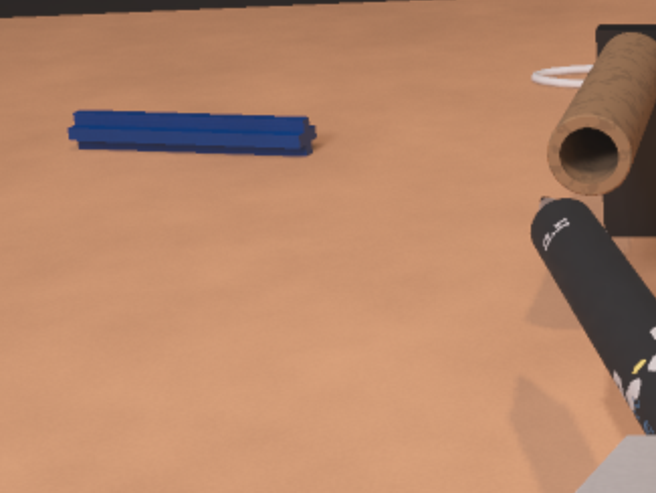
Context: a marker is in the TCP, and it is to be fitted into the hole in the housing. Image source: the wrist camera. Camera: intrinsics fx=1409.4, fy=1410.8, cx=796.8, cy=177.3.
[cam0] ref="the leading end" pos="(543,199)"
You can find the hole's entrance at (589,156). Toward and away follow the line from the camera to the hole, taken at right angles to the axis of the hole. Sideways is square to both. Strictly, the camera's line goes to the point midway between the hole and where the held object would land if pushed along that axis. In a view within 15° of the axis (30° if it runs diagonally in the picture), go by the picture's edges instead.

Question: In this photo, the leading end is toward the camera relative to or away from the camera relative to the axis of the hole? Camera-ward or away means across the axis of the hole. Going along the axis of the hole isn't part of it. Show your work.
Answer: Leading end at (543,199), hole at (589,156)
Gap along the axis ≈ 26.7 mm
Pushed straight in, it lands at (566,156)
Its miss has a component of 10.7 px away from the camera
Scale that way ≈ 4.75 px/mm
Offset = 10.7 / 4.75 = 2.3 mm
Final answer: Away

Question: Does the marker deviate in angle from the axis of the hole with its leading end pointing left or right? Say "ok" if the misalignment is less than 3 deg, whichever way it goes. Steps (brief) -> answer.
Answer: Leading end at (543,199)
50 mm back along its center line: (614,307)
If it were straight, that would be at (485,307)
The difference has a component of 115.3 px right
At about 6.75 px/mm, that's 115.3 / 6.75 = 17.1 mm
Its tail end leans asin(17.1 / 50) = 20° that way, so its leading end points left
Final answer: Left
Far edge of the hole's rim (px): (576,180)
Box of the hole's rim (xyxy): [559, 127, 618, 184]
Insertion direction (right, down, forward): [0.00, -0.30, 0.95]
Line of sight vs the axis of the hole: 19 deg
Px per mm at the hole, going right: 5.1
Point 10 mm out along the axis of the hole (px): (581,171)
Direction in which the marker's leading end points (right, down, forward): [-0.37, -0.31, 0.87]
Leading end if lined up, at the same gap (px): (568,198)
